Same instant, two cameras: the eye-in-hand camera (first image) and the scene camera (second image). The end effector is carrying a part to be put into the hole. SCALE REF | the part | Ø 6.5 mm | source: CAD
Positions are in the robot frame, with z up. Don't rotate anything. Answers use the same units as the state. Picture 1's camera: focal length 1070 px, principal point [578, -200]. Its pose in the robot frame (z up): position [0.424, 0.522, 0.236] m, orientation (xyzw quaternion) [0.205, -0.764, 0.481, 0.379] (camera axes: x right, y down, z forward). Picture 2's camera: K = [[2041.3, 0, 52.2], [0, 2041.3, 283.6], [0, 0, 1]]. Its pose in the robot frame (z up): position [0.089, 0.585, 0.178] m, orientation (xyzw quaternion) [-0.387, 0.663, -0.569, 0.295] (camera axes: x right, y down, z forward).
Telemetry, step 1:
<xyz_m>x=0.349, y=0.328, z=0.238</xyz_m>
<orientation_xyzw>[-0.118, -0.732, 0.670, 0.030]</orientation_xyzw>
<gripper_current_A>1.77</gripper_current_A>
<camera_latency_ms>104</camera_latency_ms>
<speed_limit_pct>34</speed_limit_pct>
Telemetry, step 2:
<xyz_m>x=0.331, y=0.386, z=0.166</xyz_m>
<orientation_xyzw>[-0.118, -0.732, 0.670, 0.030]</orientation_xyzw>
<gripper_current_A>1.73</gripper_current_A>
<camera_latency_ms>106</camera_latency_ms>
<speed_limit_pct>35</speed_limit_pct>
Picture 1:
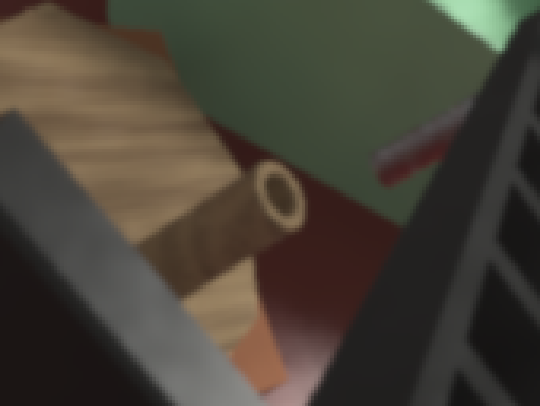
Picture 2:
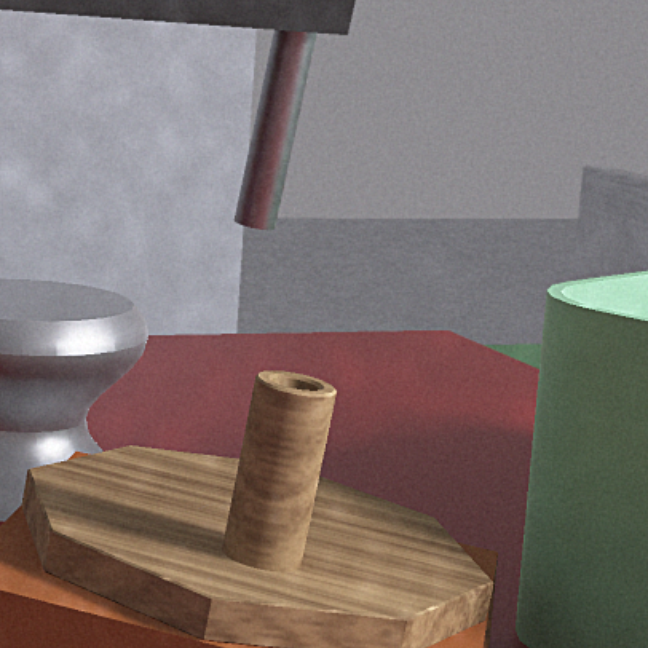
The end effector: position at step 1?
x=0.349, y=0.328, z=0.238

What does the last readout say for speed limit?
35%

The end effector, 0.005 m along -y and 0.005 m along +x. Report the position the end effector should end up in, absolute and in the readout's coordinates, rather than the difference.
x=0.336, y=0.381, z=0.166

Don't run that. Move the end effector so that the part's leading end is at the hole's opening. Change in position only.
x=0.000, y=-0.011, z=-0.026
